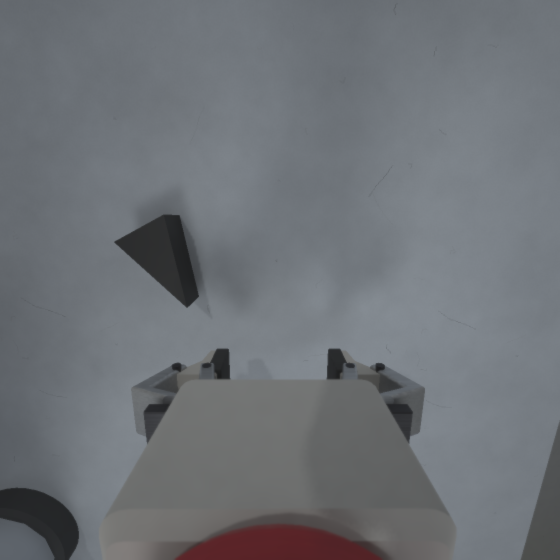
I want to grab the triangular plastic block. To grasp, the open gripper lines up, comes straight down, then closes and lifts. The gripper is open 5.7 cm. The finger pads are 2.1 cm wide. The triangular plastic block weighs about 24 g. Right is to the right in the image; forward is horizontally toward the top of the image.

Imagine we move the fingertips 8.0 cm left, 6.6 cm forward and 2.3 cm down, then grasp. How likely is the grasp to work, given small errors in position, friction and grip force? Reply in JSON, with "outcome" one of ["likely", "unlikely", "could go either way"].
{"outcome": "likely"}

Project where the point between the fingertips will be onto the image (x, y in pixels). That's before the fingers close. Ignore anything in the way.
(148, 250)
